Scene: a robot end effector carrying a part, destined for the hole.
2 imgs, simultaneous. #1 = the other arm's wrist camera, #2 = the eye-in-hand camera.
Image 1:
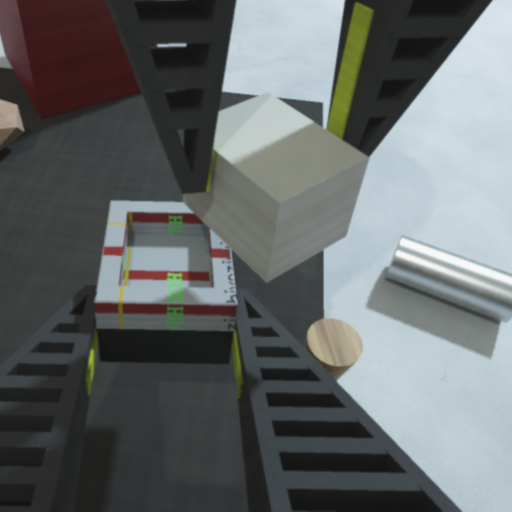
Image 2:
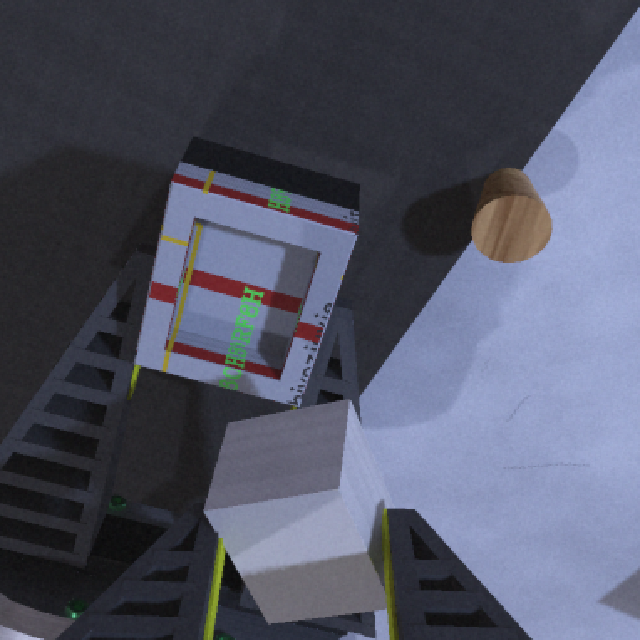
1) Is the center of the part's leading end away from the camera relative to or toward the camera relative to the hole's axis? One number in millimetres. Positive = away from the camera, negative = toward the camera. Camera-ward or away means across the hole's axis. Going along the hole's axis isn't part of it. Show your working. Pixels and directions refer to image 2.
Image 2: leading end at (315, 469), hole at (239, 303)
Image 1: leading end at (261, 219), hole at (167, 246)
Let g be the gap along the axis, d the offset away from image 2's camera, and s the offset to the right in image 2
s ≈ 19.0 mm
In image 2 it looks 25.9 mm out along the axis: 0.51 g + 0.85 d - 0.09 s = 25.9
In image 1 it looks 6.6 mm out along the axis: 0.75 g - 0.66 d + 0.08 s = 6.6
Solving: g = 23.1 mm, d = 18.6 mm
Answer: 18.6

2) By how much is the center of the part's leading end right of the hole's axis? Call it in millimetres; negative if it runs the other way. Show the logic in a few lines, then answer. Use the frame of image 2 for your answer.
Leading end at (315, 469), hole at (239, 303)
Gap along the axis ≈ 23.2 mm
Pushed straight in, it lands at (321, 395)
Its miss has a component of 95.9 px right
Scale that way ≈ 5.05 px/mm
Offset = 95.9 / 5.05 = 19.0 mm
Answer: 19.0

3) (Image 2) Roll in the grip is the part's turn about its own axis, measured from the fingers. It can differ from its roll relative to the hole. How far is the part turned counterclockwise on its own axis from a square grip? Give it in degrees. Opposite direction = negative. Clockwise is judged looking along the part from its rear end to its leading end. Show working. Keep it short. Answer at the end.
Across its leading end, its midline runs from (257, 479) to (375, 459)
Square in the fingers, that would run from (253, 463) to (377, 475)
So it's rolled about 21° counterclockwise
Answer: 21

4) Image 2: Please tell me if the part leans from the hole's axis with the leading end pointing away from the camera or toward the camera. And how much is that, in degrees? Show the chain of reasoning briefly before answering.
If it were straight, the part would be seen about 40° from end-on
It's seen about 45° from end-on
Its rear end leans 45 - 40 = 5° away from the camera, so its leading end points toward the camera
Answer: Toward, 5°

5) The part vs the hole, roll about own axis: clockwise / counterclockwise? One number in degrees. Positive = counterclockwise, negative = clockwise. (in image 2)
35

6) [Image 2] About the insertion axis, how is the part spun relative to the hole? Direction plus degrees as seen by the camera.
CCW 35°
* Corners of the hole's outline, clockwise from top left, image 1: (127, 211), (208, 213), (214, 287), (118, 285)
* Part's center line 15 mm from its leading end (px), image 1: (269, 166)
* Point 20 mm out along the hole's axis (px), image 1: (168, 186)
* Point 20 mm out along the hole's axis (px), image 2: (224, 360)
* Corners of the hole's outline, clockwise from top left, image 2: (194, 216), (321, 252), (280, 381), (163, 350)
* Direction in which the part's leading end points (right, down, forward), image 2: [0.12, -0.60, 0.79]
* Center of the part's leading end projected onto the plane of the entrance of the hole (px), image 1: (250, 291)

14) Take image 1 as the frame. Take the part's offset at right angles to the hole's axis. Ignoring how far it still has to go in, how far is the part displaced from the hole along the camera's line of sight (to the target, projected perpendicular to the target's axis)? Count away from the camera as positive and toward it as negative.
-13.9 mm

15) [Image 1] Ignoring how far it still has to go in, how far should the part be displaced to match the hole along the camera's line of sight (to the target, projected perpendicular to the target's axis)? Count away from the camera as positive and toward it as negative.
+13.9 mm

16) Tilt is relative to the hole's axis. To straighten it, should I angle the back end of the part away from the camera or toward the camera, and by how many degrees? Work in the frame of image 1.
Away from the camera, 5 degrees
